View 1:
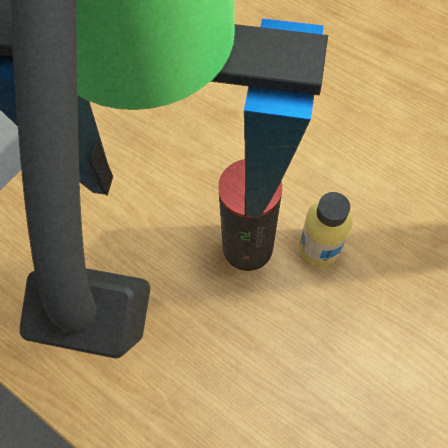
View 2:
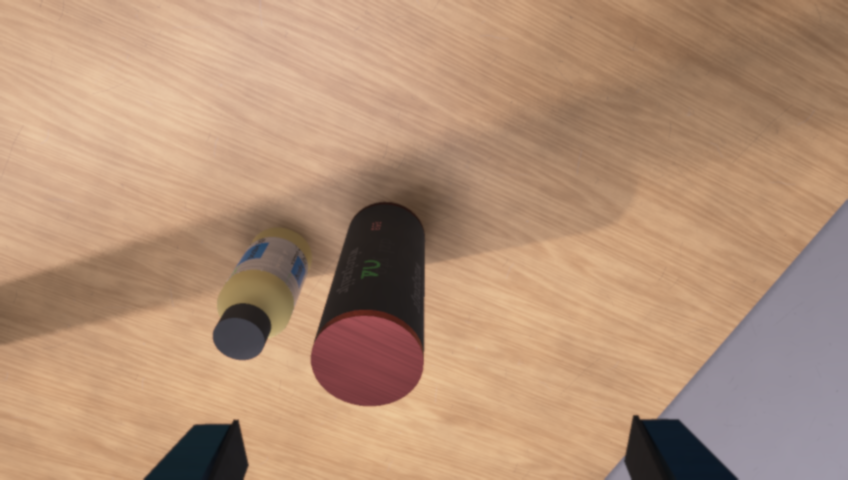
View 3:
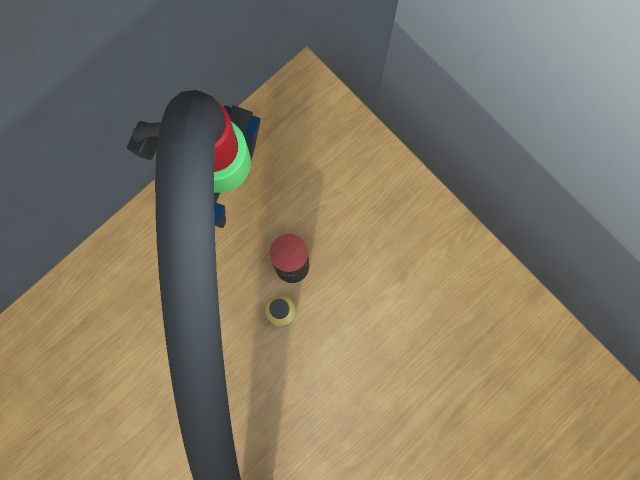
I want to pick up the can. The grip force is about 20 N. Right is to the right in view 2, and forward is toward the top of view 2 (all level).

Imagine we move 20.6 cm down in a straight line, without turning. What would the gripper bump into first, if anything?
Nothing
